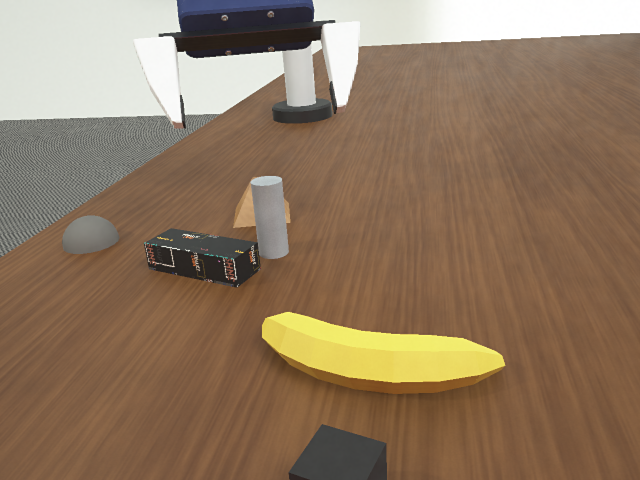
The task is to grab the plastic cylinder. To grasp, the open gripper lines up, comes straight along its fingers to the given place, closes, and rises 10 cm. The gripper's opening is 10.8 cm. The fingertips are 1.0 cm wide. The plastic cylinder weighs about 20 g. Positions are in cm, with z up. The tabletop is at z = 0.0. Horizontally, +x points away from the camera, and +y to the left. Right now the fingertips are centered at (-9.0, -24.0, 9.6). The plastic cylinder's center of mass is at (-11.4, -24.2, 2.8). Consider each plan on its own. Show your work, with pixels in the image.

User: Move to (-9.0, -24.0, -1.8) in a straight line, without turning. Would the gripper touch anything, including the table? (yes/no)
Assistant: Path of the gripper's tip: (261, 117) to (276, 259)
Height above the table: 9.6 cm to -1.8 cm
After 9.4 cm, a finger hits the table at (203, 247).
Answer: yes

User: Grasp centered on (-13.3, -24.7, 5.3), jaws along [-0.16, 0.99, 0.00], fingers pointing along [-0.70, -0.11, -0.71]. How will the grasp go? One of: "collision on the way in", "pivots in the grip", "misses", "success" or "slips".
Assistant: Open fingertips: (192, 202) and (349, 184)
Their height above the table: 5.3 cm
Way in: clear.
The fingers overlap it by 0.9 cm from their tips.
They meet a corner or a slope.
That's too steep for friction to hold.
Answer: slips

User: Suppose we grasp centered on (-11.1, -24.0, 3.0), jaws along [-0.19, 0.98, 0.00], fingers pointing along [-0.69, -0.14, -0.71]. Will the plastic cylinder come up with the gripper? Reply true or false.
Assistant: Open fingertips: (193, 223) and (339, 204)
Their height above the table: 3.0 cm
Way in: clear.
The fingers overlap it by 1.6 cm from their tips.
Width at the pads: 2.1 cm
Once gripped, the pads press on it head-on.
Weight: about 20 g
Center of mass: (270, 217)
The pads can hold that.
Answer: true

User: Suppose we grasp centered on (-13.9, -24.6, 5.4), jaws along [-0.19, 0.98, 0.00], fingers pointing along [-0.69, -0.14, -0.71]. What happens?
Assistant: Open fingertips: (188, 204) and (348, 184)
Their height above the table: 5.4 cm
Way in: clear.
Between the pads: nothing. They close 0.4 cm to the side of it.
Answer: The fingers miss it, and close on air.
